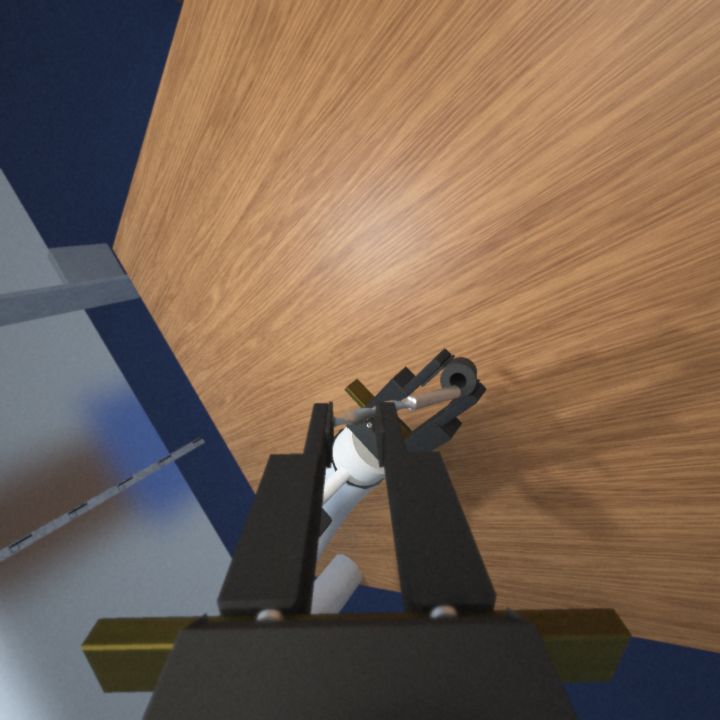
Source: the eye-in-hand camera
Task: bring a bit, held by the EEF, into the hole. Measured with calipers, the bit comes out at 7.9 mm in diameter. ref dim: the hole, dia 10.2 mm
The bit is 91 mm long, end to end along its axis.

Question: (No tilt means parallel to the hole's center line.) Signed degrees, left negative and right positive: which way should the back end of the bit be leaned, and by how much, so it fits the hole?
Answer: +31.6°
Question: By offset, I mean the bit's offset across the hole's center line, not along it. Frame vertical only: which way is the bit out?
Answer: Toward the bottom
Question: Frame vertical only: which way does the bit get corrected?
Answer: Toward the top
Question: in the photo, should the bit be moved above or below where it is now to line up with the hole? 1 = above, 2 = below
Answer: 1
